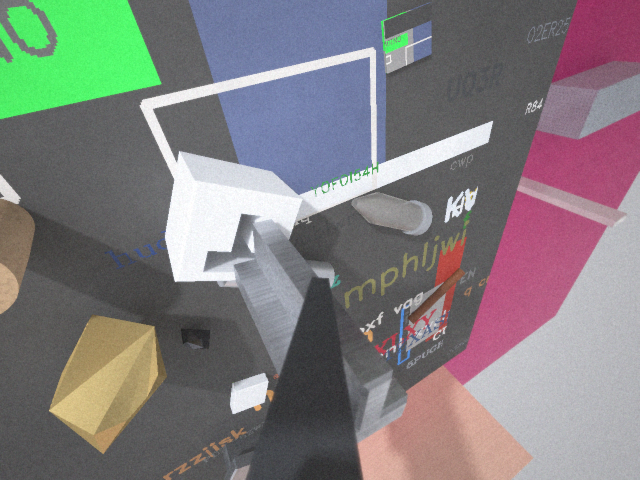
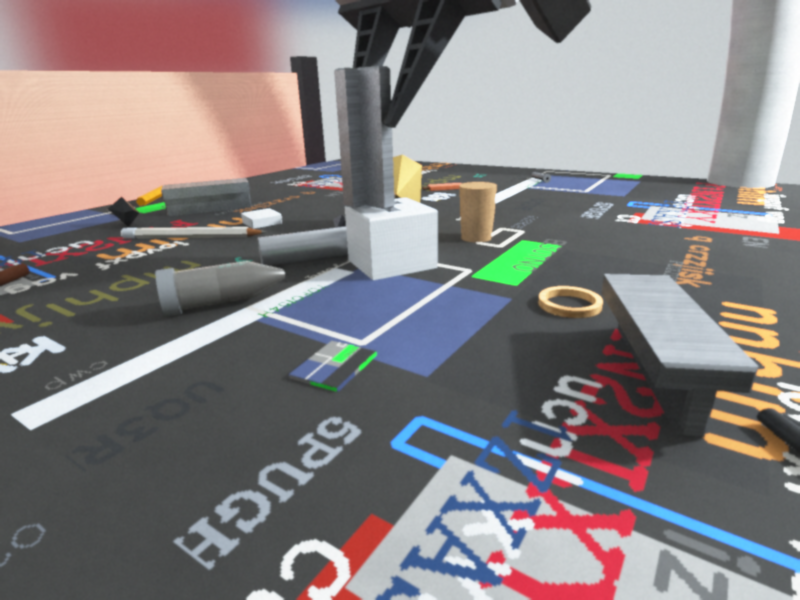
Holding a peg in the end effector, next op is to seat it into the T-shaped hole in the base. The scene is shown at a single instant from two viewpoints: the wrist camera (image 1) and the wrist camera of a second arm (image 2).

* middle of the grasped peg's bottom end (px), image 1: (263, 247)
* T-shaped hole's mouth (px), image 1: (243, 244)
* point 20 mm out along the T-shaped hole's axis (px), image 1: (259, 270)
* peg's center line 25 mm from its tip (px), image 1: (285, 280)
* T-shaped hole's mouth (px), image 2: (386, 207)
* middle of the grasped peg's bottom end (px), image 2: (374, 205)
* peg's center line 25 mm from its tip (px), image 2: (372, 166)
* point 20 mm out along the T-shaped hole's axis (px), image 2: (385, 176)
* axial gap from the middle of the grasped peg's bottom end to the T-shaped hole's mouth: 1.9 mm
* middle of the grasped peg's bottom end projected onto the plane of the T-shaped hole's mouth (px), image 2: (374, 208)
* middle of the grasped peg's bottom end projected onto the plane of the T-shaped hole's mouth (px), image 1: (261, 245)

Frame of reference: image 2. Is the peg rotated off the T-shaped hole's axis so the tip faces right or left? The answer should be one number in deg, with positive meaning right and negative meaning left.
0

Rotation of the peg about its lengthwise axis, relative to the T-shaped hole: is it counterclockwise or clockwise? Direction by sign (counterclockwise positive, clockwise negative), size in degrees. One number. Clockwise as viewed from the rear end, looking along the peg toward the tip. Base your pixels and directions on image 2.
20

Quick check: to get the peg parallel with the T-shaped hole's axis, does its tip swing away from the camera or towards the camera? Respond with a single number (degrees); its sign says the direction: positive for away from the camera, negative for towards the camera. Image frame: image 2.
0

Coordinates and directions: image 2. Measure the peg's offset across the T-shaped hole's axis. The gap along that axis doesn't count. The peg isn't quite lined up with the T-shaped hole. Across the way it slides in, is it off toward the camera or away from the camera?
toward

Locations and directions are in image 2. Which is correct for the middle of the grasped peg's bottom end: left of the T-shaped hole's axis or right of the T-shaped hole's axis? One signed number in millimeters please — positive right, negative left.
-7.5
